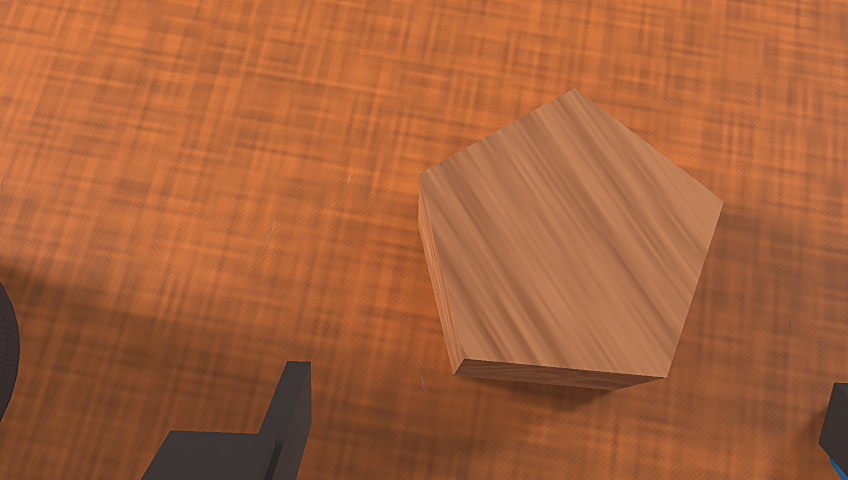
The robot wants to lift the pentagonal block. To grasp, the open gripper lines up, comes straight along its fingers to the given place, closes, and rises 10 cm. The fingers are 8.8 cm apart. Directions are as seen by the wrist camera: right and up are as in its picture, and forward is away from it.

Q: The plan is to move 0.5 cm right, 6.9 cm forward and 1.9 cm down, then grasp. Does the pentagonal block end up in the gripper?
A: No
